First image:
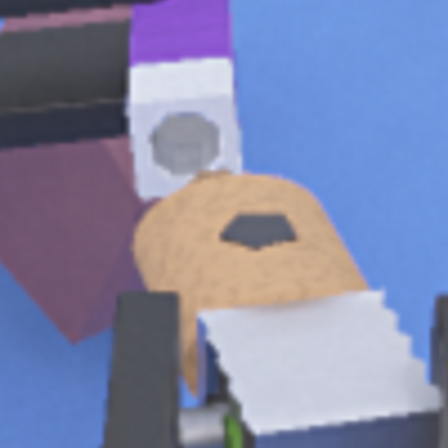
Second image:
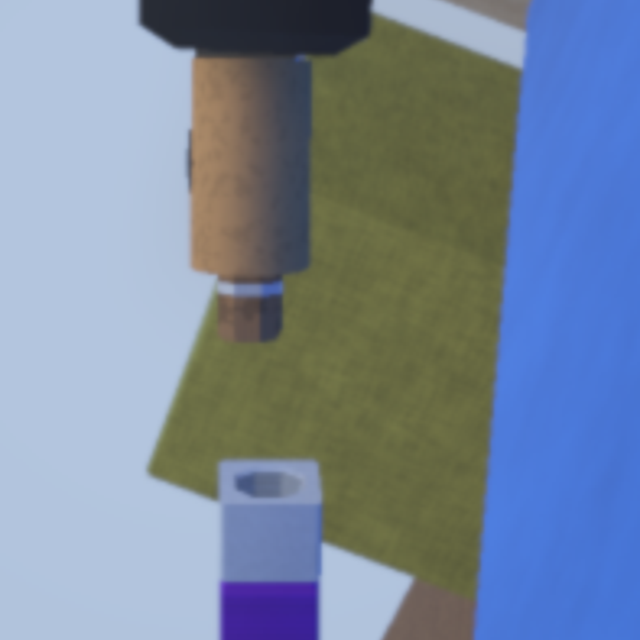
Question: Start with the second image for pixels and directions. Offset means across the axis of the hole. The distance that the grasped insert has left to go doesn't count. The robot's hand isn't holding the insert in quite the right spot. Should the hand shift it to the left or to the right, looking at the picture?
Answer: It should shift it to the right.
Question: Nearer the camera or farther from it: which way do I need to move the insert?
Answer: Nearer the camera.
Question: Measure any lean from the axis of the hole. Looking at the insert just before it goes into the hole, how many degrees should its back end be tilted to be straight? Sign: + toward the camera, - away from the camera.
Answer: +12°
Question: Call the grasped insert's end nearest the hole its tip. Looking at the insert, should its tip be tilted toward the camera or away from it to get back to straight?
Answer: away
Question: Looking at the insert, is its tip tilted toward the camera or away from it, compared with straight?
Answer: toward
